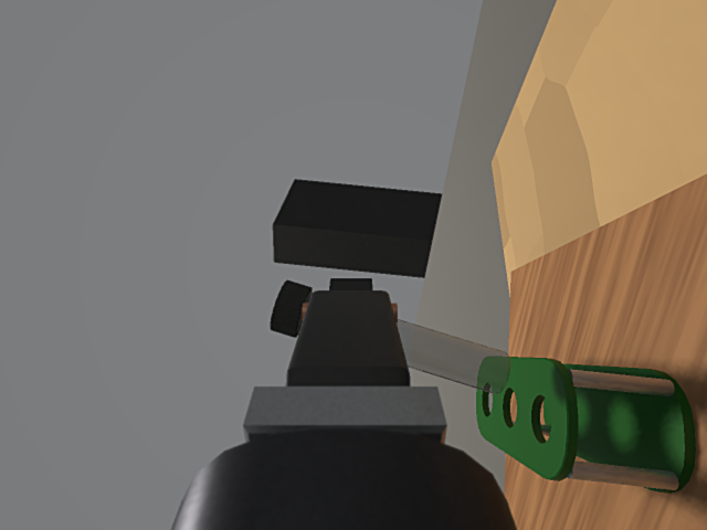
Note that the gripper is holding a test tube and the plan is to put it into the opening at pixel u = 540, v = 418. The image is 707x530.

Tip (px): (502, 373)
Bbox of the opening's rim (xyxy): [531, 394, 551, 443]
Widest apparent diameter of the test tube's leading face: 39 px
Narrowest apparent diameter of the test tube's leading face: 14 px
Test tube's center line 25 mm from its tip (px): (427, 350)
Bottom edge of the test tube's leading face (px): (498, 392)
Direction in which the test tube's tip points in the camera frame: [0.96, 0.29, -0.05]
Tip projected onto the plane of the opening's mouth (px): (549, 378)
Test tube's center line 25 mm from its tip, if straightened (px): (424, 365)
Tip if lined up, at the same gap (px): (494, 413)

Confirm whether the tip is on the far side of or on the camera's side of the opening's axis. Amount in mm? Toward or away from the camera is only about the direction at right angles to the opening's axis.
6.7 mm to the camera's side

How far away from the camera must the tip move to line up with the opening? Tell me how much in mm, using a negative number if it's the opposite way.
6.7

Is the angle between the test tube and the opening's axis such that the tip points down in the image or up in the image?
Down

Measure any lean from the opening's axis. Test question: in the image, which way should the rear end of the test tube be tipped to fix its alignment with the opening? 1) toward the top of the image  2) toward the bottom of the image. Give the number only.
2
